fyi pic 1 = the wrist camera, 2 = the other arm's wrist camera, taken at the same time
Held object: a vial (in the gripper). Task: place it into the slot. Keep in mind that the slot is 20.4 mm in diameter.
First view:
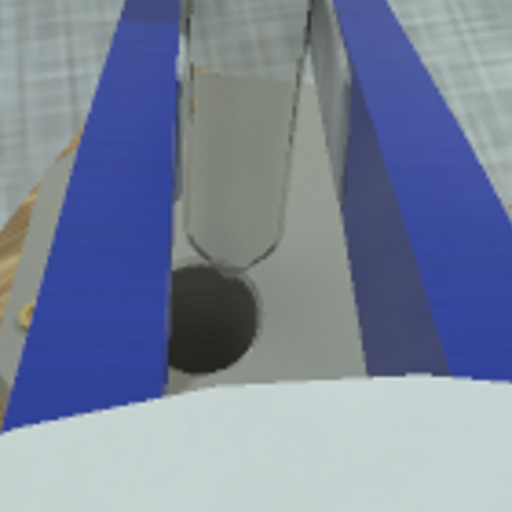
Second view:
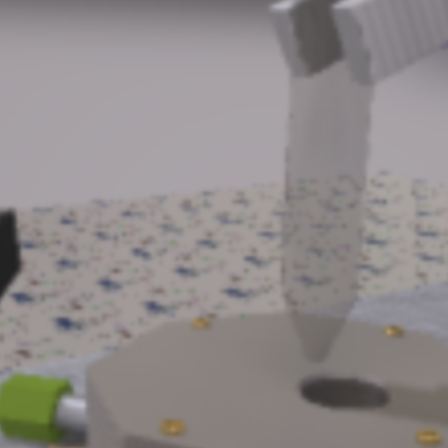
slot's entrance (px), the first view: (200, 314)
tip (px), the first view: (230, 267)
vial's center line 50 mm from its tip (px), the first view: (243, 94)
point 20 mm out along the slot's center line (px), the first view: (198, 250)
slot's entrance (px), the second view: (345, 390)
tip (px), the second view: (315, 359)
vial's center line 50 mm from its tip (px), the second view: (328, 136)
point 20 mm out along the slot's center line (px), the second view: (351, 305)
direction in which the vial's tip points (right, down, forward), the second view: [-0.04, 0.97, 0.25]
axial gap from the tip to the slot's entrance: 6 mm
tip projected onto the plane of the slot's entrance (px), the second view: (313, 385)
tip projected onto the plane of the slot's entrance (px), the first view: (230, 286)
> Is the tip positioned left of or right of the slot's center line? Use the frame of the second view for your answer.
left
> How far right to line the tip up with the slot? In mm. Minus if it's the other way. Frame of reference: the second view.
7
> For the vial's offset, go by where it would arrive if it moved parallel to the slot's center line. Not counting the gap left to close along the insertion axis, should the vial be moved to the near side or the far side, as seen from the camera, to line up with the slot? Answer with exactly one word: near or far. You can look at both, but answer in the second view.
near
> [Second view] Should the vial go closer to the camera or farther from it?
Closer
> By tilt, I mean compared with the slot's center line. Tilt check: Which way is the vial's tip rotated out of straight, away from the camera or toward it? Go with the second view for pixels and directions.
The tip is rotated 2.9° toward the camera.
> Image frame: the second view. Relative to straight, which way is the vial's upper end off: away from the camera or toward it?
Its upper end is off away from the camera.
